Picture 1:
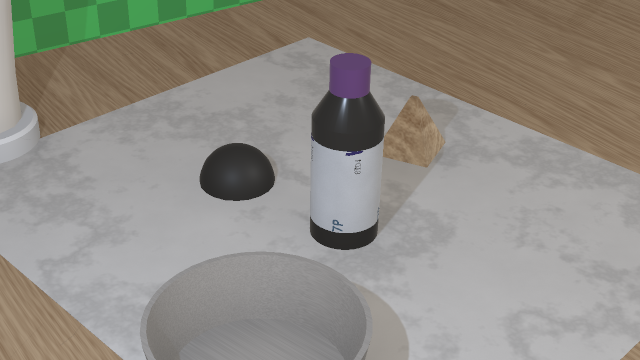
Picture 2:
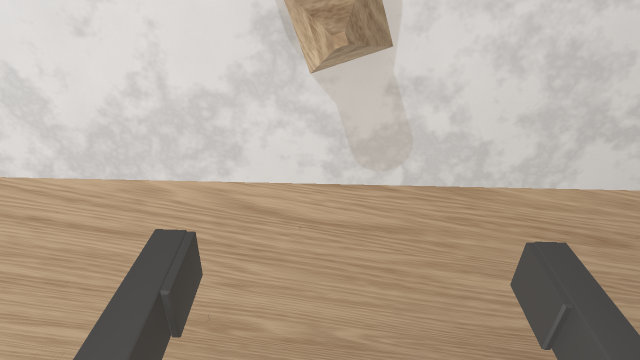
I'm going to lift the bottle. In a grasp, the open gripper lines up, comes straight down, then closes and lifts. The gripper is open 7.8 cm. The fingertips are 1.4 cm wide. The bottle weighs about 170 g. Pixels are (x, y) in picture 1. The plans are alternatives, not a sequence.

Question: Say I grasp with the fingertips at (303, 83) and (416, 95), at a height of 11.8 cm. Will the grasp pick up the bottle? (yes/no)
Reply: yes

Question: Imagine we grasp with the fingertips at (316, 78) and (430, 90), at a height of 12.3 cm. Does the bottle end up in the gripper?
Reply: Yes.

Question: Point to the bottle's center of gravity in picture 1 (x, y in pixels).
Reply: (346, 162)

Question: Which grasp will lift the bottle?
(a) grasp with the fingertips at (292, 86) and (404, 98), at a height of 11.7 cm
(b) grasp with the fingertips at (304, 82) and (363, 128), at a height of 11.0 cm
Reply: (a)

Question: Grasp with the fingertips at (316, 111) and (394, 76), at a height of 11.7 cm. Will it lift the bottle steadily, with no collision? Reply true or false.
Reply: true

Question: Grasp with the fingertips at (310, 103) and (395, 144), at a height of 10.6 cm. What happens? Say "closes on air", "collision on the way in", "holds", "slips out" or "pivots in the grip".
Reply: slips out
